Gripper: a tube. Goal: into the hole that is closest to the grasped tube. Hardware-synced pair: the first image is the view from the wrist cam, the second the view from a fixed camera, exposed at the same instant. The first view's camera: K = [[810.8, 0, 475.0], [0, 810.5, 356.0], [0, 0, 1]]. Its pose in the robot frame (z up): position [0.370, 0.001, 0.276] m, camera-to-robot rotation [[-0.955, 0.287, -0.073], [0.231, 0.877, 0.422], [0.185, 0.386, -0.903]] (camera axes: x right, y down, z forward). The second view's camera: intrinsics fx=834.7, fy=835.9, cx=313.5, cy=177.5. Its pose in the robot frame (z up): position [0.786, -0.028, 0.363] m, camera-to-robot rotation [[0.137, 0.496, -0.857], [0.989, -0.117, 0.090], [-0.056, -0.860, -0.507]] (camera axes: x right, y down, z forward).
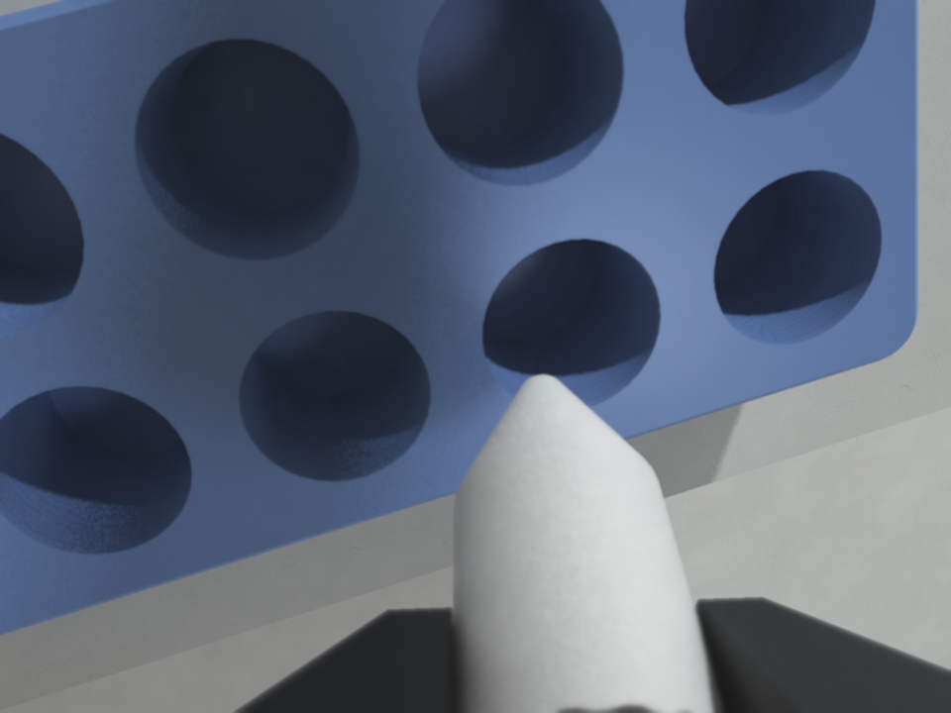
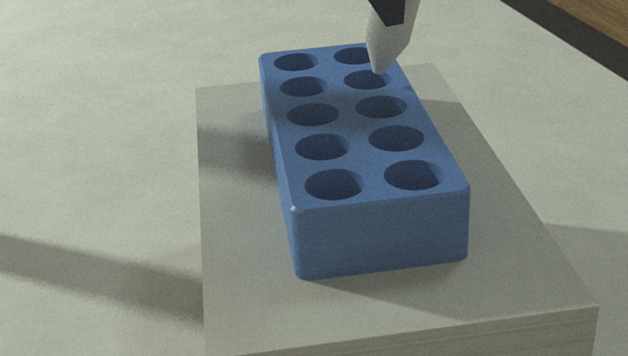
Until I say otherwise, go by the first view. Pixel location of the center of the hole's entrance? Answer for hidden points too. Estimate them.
[572, 329]

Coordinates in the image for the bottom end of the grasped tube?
[541, 392]

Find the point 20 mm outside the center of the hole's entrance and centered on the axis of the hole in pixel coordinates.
[617, 383]

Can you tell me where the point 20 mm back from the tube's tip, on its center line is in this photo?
[554, 490]

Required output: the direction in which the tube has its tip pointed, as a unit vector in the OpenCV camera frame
[-0.02, -0.59, 0.81]

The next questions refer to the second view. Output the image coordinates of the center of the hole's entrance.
[367, 79]

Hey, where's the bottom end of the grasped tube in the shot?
[378, 71]

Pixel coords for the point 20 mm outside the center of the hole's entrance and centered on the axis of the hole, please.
[366, 47]

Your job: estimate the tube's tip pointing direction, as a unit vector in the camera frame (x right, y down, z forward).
[-0.15, 0.74, 0.65]

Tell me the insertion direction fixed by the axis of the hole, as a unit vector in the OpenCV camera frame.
[0.06, 0.86, 0.51]

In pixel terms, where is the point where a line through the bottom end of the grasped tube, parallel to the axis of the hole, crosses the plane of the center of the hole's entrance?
[378, 84]

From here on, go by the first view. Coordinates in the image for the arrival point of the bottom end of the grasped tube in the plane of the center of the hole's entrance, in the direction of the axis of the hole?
[528, 370]

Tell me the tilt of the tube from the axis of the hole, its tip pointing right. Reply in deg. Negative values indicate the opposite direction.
9

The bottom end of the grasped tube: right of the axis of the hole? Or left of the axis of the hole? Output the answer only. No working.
left

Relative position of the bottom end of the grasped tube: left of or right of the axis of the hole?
left

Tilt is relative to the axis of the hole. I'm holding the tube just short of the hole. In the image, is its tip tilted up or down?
Up

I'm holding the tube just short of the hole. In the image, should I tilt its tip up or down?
Down

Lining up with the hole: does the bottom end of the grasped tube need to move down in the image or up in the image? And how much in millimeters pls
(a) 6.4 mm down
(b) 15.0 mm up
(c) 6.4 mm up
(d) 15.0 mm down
c
